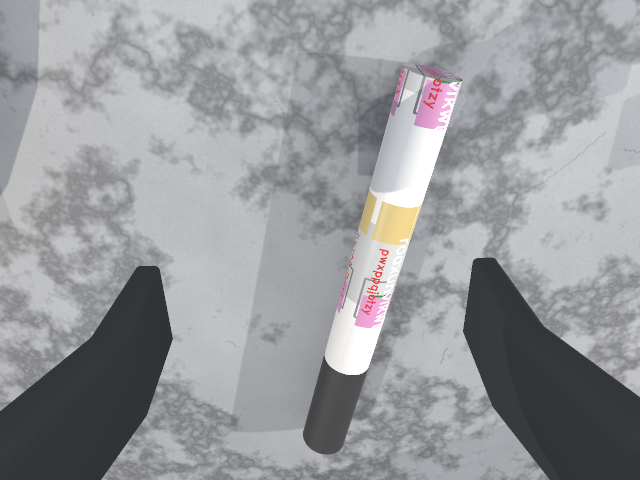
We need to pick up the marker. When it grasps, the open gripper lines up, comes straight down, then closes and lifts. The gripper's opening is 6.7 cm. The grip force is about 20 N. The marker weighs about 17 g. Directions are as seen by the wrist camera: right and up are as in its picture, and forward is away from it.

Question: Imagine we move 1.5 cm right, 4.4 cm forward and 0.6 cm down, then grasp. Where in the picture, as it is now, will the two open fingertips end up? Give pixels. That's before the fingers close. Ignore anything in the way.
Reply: (257, 307) and (479, 302)

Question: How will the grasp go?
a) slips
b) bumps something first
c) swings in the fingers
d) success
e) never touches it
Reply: e

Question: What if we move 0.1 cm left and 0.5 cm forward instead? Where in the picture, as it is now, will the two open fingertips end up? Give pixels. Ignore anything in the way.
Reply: (167, 302) and (457, 295)

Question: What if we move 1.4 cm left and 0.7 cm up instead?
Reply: (105, 271) and (406, 264)

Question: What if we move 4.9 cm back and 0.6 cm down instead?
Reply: (64, 397) and (565, 384)

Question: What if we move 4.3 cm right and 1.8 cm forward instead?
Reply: (355, 296) and (616, 290)

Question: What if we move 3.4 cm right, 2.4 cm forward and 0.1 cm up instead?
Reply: (318, 290) and (569, 284)

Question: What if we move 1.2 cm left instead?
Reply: (113, 305) and (414, 297)

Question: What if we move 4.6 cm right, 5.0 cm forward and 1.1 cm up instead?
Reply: (356, 250) and (570, 245)

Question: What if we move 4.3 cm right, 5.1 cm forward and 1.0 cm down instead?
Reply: (349, 319) and (562, 313)
